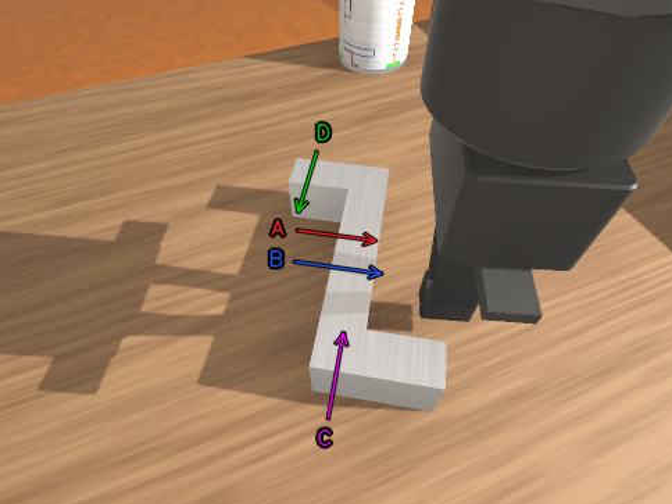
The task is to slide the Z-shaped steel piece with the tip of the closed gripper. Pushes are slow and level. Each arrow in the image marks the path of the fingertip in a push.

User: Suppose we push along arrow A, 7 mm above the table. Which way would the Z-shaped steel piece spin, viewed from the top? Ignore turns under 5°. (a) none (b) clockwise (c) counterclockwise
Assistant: b
